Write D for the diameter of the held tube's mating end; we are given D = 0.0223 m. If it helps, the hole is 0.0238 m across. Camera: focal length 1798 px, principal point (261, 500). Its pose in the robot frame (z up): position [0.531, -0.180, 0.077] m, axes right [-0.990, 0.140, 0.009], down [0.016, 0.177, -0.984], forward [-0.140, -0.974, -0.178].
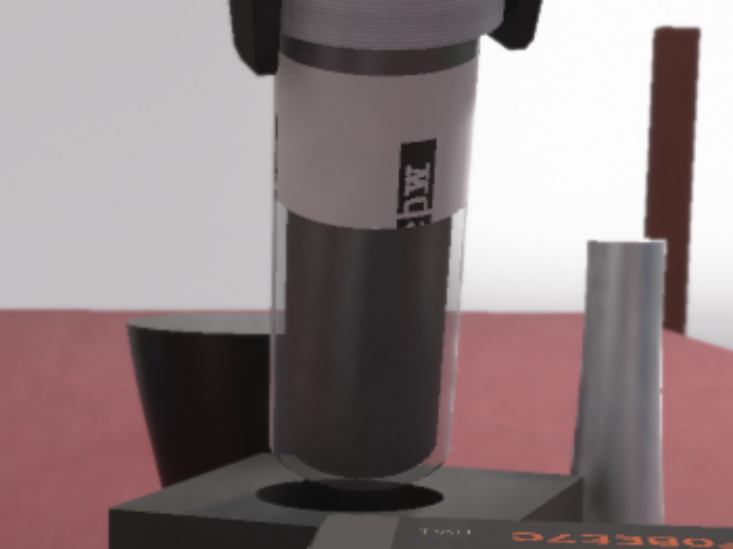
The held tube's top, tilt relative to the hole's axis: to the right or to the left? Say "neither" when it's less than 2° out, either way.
neither
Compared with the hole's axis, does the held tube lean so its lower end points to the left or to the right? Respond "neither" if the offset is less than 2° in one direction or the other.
neither
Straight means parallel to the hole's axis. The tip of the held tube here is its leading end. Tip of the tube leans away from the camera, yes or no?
Yes
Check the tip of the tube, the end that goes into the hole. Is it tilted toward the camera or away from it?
Away from it
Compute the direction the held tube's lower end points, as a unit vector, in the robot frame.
[-0.05, -0.37, -0.93]
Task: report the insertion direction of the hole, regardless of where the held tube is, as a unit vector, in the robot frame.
[0.00, 0.00, -1.00]
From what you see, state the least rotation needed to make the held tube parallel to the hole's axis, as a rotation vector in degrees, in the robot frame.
[21, -3, 0]
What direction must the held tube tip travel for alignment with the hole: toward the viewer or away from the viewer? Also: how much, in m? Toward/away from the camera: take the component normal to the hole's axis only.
away, 0.002 m
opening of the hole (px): (349, 494)
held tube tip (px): (359, 448)
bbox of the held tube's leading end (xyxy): [278, 409, 440, 491]
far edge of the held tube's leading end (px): (360, 409)
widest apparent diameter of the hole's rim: 189 px
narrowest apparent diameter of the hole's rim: 33 px
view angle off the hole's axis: 80°
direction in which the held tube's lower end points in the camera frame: [-0.01, 0.85, 0.53]
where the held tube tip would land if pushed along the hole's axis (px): (358, 498)
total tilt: 22°
